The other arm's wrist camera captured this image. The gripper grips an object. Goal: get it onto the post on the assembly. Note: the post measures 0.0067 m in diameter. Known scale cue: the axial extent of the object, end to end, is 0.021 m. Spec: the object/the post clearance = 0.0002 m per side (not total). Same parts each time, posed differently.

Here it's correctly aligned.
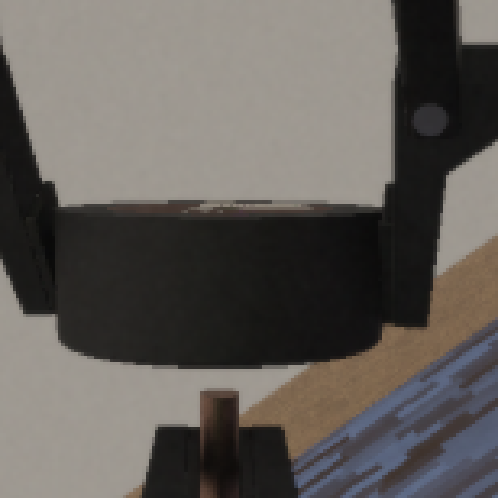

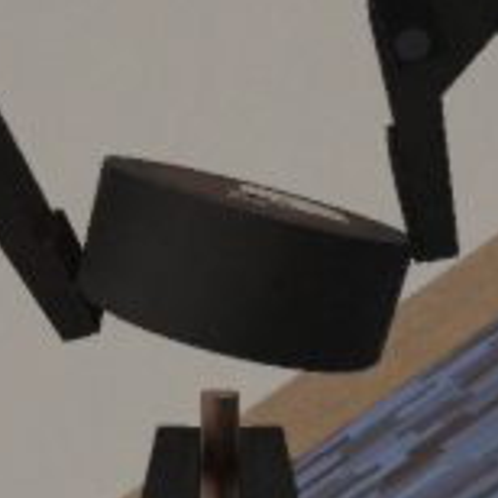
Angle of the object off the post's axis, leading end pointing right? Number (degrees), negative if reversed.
-14.4
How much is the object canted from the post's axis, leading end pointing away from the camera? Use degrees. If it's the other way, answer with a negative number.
+3.4
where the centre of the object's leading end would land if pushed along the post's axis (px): (228, 385)

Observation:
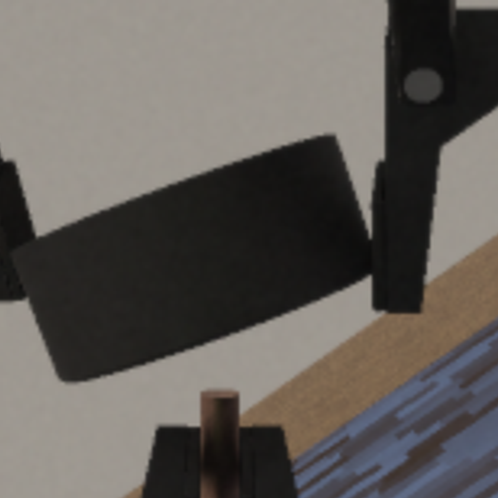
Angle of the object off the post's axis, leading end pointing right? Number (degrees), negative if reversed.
+19.9
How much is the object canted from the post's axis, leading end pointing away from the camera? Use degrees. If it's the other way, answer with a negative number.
-4.6
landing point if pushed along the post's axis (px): (219, 404)

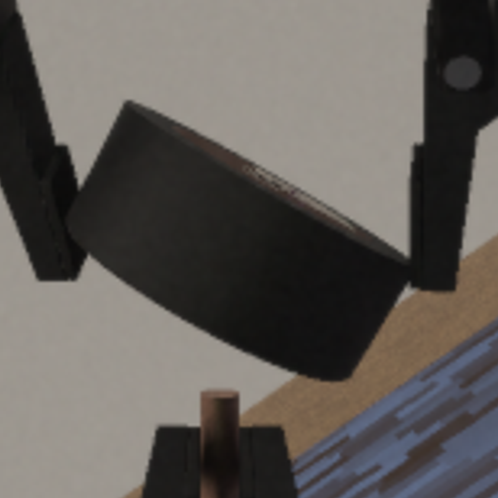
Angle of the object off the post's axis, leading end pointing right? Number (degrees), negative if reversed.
-28.9
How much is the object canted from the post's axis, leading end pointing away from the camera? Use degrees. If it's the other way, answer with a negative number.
+3.8
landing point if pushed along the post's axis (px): (209, 393)

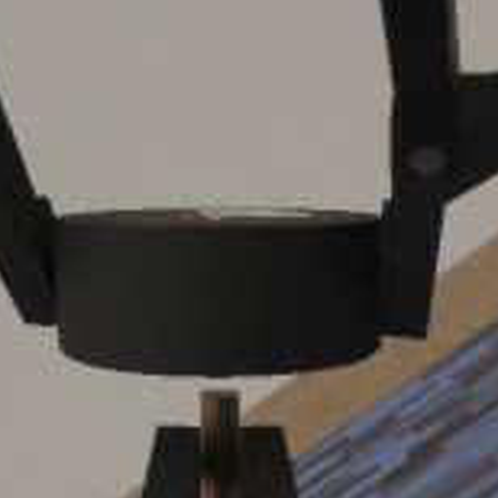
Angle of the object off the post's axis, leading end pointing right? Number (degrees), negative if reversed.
+0.2
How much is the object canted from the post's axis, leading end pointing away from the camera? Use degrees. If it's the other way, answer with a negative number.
0.0
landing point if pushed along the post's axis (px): (219, 393)
